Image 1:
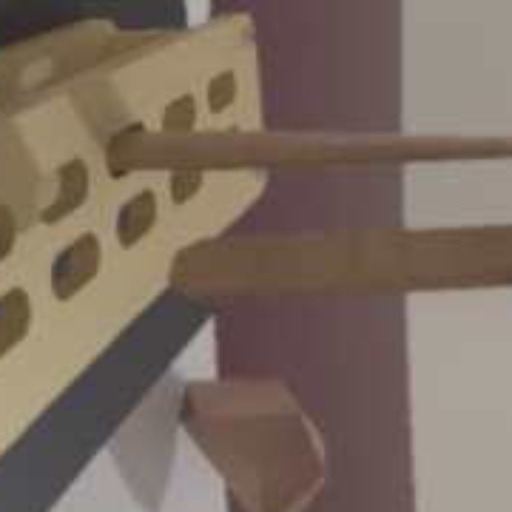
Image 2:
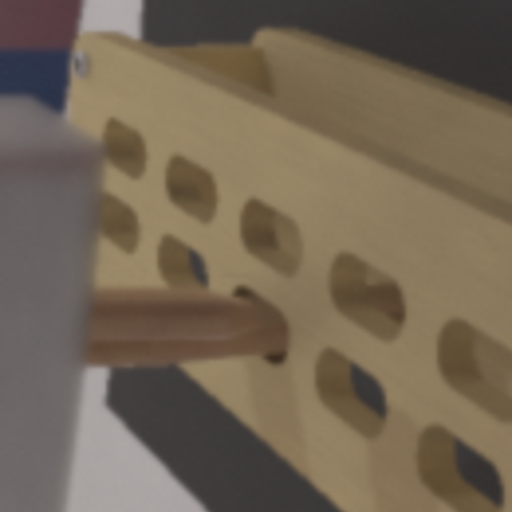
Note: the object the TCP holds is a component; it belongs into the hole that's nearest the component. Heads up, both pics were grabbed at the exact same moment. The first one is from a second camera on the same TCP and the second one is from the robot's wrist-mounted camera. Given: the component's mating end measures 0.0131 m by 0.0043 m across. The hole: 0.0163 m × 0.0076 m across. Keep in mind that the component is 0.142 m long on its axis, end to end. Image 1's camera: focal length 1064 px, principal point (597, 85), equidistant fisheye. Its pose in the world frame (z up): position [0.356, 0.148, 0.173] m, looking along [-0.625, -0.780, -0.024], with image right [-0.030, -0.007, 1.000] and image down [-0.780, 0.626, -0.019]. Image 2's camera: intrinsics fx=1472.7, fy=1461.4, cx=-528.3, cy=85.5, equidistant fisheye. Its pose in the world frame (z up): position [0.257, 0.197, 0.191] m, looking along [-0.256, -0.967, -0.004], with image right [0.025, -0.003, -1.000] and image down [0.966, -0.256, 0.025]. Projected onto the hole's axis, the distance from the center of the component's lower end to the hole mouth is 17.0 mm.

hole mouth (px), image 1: (76, 266)
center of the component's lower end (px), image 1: (174, 268)
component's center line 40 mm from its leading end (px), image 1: (445, 258)
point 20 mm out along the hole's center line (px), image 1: (194, 270)
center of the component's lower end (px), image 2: (244, 312)
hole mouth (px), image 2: (365, 296)
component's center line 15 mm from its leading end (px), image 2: (117, 313)
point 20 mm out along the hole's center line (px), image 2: (219, 309)
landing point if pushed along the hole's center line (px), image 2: (367, 300)
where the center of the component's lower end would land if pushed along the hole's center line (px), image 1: (74, 264)
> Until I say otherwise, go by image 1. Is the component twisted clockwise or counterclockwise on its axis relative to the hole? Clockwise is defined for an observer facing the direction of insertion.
counterclockwise
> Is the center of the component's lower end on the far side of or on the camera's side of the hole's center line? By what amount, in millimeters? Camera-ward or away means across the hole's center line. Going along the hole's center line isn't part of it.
camera's side, 0.6 mm
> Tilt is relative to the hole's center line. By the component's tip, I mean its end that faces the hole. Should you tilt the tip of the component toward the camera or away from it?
away
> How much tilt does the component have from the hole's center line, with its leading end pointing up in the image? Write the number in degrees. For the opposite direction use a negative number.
-3
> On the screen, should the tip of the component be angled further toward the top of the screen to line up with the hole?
Yes
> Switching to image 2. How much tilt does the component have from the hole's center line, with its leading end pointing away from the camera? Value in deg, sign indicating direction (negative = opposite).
-9
